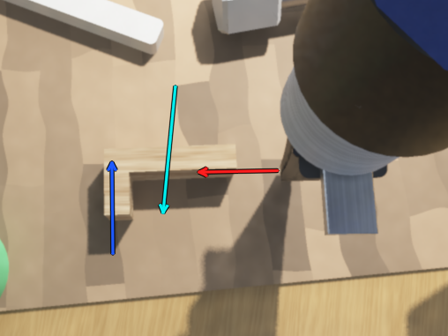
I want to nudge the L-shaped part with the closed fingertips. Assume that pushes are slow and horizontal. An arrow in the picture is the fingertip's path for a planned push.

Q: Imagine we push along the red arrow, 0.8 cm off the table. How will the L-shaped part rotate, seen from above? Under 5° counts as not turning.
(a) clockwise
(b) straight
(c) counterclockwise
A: b
